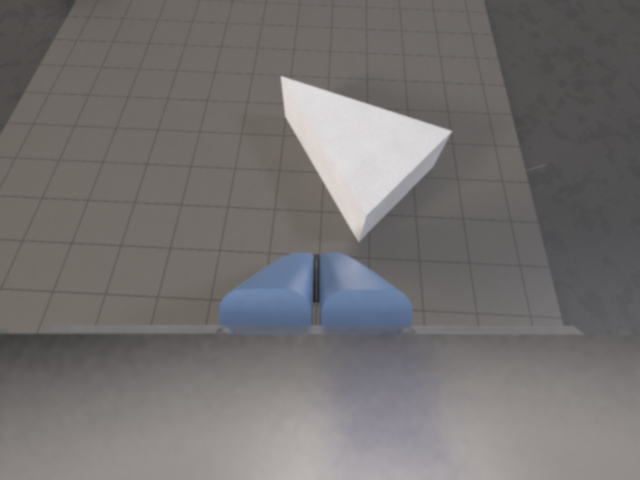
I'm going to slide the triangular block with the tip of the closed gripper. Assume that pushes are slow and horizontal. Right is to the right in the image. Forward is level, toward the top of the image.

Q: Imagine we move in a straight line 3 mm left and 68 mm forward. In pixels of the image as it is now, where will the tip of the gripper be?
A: [309, 124]

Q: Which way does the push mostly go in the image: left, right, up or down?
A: up

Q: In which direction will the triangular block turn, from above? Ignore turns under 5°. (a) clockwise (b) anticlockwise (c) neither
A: a

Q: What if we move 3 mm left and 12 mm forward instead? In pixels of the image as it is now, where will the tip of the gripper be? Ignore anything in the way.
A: [309, 235]

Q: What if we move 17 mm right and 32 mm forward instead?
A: [358, 191]
